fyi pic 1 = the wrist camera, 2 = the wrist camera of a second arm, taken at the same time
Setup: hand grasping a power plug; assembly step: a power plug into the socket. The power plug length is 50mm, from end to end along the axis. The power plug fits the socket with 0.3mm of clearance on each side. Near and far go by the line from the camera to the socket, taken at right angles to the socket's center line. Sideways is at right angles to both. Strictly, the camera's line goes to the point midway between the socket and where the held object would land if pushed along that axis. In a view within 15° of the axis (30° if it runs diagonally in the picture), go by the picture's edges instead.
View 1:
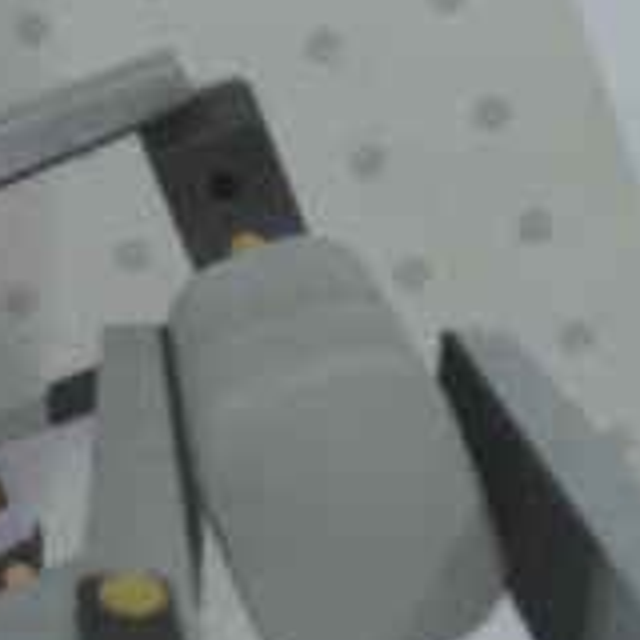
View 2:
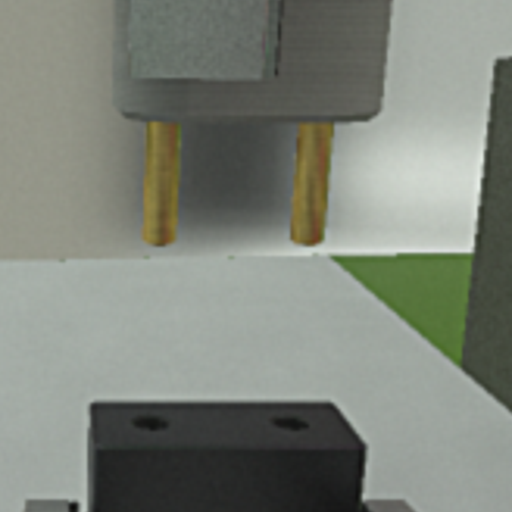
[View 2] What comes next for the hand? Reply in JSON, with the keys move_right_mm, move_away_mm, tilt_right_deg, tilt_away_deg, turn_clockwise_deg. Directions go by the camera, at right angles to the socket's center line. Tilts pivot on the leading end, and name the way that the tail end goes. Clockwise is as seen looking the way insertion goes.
{"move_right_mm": -0.2, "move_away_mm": -0.1, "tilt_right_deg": 0, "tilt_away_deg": 0, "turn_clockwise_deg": 0}
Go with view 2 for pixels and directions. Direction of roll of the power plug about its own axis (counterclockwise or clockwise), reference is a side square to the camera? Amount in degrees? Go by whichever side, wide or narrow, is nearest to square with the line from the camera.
Counterclockwise, 11°
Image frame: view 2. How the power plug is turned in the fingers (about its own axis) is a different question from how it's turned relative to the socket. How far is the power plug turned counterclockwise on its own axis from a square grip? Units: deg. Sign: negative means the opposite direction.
23
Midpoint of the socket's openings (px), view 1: (247, 247)
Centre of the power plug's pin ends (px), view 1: (272, 314)
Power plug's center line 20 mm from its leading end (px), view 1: (298, 383)
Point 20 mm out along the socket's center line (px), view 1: (266, 299)
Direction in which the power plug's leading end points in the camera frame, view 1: [0.03, -0.24, 0.97]
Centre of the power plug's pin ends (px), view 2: (232, 243)
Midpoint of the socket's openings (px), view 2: (221, 422)
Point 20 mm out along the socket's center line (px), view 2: (229, 279)
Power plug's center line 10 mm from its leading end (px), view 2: (237, 165)
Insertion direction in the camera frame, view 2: [0.00, 0.95, 0.30]
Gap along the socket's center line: 24.8 mm
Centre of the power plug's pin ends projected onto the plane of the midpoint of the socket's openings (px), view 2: (222, 422)
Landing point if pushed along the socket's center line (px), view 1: (248, 248)
